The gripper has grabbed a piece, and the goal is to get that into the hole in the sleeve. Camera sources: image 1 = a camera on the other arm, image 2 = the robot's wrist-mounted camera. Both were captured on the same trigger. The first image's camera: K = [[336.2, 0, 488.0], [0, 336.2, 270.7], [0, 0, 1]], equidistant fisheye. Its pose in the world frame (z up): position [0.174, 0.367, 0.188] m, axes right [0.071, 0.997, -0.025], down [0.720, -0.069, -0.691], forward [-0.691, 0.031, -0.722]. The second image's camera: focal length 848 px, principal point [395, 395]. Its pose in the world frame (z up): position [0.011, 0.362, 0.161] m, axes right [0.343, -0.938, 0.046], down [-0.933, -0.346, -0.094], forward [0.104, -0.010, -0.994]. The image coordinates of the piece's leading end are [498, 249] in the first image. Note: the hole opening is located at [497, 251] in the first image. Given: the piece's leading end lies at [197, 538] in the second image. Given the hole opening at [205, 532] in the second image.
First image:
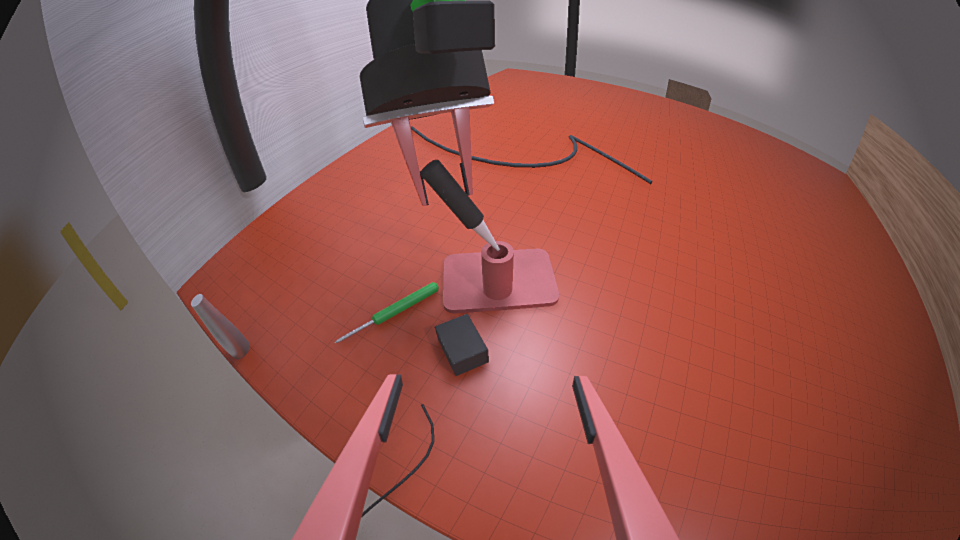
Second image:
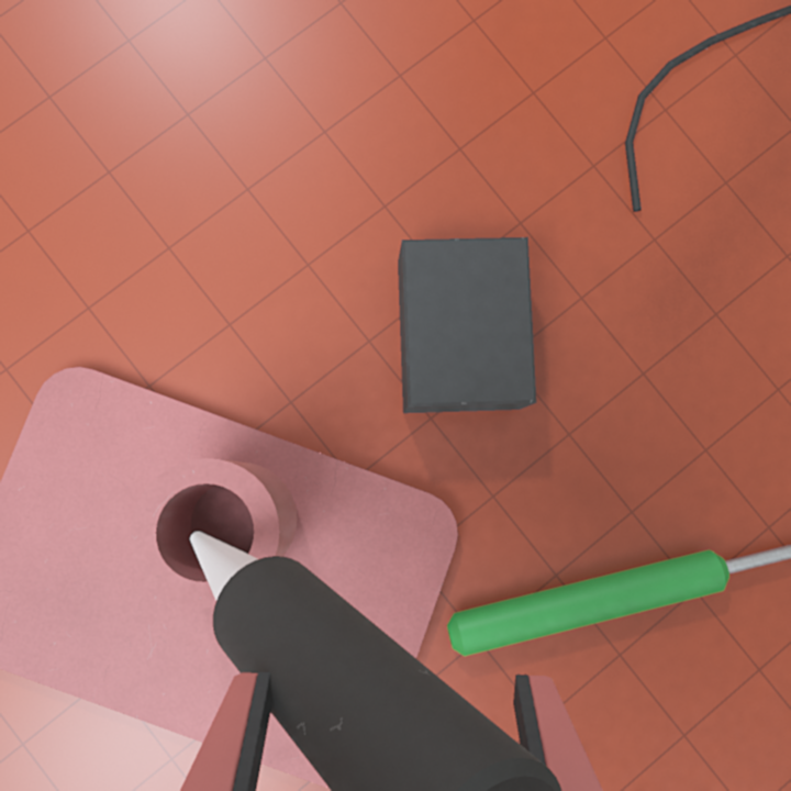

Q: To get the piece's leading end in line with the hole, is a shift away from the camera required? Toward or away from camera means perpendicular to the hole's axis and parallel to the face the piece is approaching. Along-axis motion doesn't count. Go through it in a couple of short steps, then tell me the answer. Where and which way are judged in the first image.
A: Tip at [498, 249], hole at [497, 251]
Gap along the axis ≈ 0.7 mm
Pushed straight in, it lands at [498, 250]
Its miss has a component of 1.1 px away from the camera
Scale that way ≈ 0.92 px/mm
Offset = 1.1 / 0.92 = 1.2 mm
Answer: No

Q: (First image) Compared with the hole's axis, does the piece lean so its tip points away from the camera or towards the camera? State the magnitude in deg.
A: 2° towards

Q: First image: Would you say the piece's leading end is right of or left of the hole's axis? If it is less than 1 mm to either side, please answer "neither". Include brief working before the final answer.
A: Tip at [498, 249], hole at [497, 251]
Gap along the axis ≈ 0.7 mm
Pushed straight in, it lands at [498, 250]
Its miss has a component of 0.9 px right
Scale that way ≈ 1.36 px/mm
Offset = 0.9 / 1.36 = 0.7 mm
Answer: neither
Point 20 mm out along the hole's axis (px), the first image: [497, 230]
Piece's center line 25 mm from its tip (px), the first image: [479, 226]
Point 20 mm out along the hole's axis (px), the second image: [179, 541]
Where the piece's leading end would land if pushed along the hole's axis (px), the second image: [197, 537]

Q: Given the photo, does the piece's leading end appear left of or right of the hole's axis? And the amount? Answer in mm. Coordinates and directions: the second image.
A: 1.1 mm left
